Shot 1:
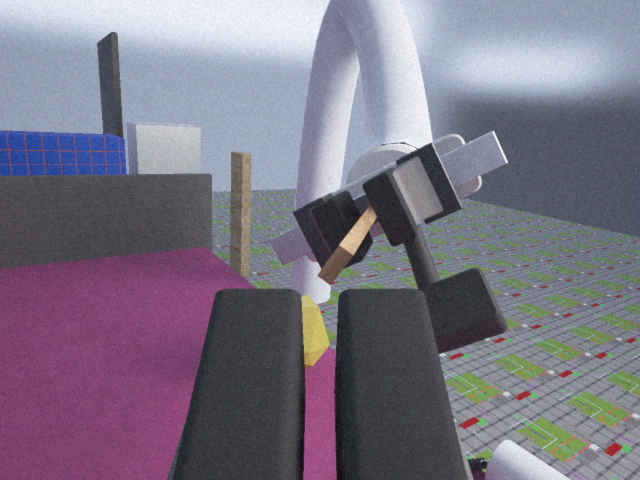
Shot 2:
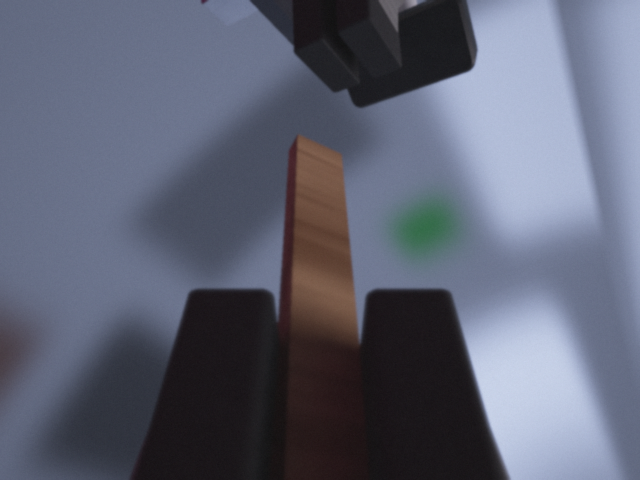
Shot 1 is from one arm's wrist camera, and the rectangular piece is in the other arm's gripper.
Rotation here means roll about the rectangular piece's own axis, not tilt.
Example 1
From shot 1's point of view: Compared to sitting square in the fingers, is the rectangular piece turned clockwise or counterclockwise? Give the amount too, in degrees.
Counterclockwise, 28°
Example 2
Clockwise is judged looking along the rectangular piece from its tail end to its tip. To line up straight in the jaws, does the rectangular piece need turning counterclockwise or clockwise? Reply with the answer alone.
Counterclockwise
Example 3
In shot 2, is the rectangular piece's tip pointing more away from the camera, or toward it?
Away
